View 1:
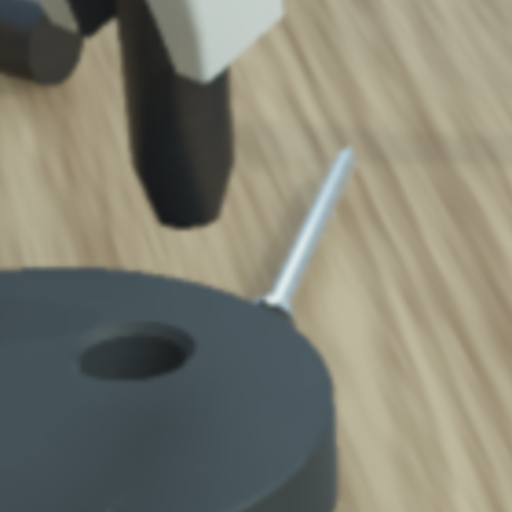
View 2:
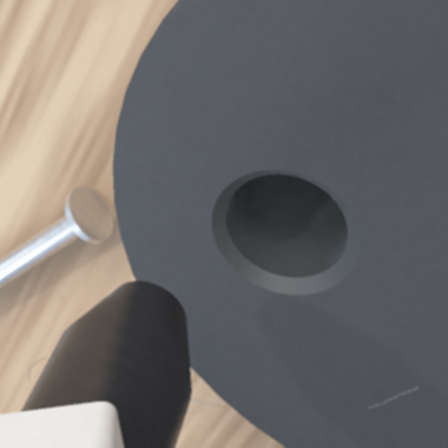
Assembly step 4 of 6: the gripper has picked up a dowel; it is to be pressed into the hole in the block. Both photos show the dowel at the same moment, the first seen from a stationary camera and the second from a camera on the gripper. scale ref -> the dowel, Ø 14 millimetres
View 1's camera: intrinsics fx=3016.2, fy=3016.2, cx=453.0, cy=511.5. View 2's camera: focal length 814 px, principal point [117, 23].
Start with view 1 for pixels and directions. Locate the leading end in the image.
[188, 216]
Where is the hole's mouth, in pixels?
[131, 350]
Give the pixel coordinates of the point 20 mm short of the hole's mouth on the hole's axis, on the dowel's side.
[119, 212]
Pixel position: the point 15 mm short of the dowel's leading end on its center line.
[179, 110]
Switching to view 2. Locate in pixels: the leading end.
[148, 313]
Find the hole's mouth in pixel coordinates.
[283, 233]
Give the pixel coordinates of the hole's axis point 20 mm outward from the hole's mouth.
[251, 355]
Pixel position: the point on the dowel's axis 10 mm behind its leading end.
[117, 385]
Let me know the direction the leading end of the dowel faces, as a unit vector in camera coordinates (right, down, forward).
[0.33, -0.39, 0.86]
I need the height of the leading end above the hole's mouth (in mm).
14.9 mm
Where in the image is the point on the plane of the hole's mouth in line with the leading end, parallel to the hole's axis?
[184, 232]
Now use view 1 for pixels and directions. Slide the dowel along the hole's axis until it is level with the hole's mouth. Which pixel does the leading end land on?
[195, 317]
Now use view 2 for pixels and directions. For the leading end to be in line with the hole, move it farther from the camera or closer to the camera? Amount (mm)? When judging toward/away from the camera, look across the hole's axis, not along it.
Closer, 5.3 mm
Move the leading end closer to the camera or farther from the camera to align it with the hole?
Closer
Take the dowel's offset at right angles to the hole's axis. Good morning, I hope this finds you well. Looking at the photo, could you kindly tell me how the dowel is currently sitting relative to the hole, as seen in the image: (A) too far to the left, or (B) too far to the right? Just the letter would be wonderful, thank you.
A
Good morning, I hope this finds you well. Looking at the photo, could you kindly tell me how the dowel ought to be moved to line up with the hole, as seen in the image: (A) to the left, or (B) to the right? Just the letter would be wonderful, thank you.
B
